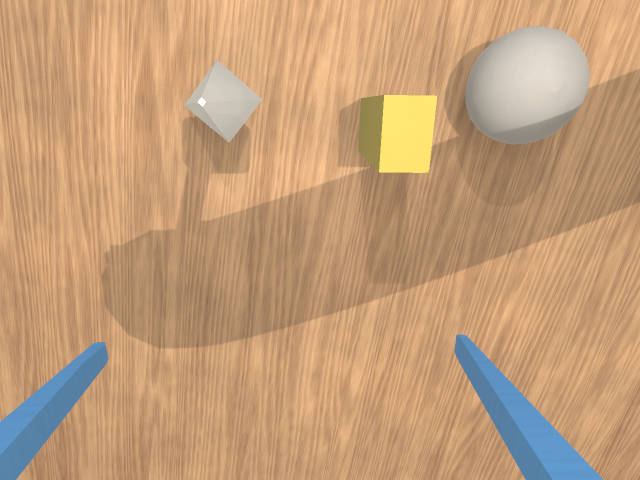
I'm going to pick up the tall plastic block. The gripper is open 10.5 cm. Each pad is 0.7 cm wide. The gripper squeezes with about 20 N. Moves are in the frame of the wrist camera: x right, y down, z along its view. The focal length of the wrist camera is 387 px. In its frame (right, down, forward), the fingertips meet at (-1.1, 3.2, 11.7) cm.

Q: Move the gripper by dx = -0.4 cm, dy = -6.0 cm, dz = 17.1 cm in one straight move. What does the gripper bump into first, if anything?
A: Nothing
